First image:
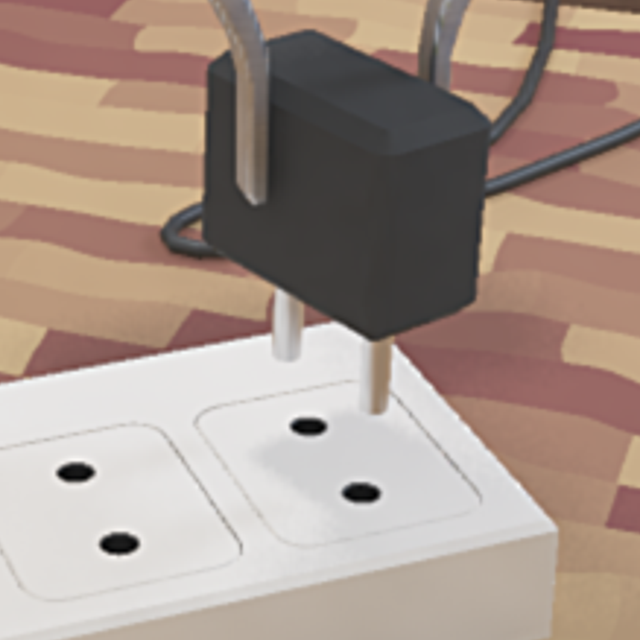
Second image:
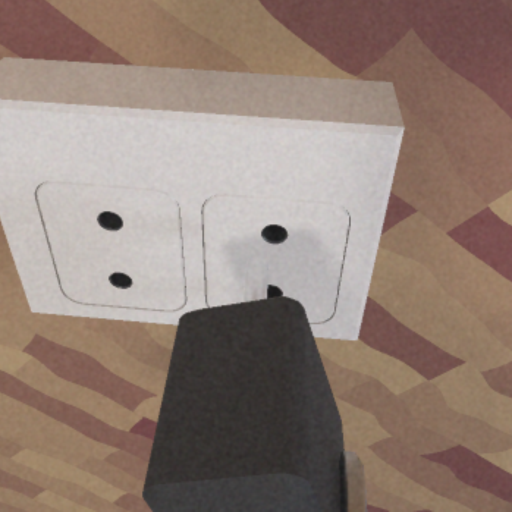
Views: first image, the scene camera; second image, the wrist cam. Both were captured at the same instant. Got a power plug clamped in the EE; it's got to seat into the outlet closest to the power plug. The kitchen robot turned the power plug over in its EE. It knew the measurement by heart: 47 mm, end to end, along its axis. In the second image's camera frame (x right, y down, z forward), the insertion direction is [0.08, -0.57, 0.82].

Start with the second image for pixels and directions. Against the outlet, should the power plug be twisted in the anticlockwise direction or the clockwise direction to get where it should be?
clockwise

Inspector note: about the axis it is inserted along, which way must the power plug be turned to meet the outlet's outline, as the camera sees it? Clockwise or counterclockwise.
clockwise

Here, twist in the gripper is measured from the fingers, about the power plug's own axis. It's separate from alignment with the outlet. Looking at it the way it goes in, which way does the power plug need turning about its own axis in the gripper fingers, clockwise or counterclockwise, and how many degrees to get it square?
17.1° clockwise

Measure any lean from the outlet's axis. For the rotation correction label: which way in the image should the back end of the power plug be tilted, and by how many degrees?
Left, 2.2°

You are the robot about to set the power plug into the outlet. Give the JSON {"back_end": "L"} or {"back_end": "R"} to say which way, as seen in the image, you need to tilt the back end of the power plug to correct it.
{"back_end": "L"}

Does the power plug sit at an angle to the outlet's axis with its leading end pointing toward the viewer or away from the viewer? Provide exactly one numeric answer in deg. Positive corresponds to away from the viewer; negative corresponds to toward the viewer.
1.5

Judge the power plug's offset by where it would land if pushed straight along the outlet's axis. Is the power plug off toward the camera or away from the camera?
toward the camera

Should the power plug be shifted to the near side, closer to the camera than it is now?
No

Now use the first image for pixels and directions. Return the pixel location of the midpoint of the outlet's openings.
[334, 459]

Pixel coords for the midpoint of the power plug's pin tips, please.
[328, 383]

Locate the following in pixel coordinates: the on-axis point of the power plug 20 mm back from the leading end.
[336, 258]

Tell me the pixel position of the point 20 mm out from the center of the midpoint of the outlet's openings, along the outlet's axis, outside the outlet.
[338, 338]

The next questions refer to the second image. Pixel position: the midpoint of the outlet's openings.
[272, 265]

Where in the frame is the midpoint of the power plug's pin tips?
[269, 295]

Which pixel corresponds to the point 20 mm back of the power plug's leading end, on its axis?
[266, 383]

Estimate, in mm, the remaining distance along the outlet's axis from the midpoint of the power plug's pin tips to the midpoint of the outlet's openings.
11.1 mm

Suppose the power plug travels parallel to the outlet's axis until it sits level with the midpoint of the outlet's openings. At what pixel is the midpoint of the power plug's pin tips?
[272, 256]

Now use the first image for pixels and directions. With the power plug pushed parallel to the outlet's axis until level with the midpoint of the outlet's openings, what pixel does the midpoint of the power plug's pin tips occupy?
[326, 449]

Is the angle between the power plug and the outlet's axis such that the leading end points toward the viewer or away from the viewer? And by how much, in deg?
2.2° toward

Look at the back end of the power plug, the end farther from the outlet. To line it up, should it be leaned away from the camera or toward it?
Toward it
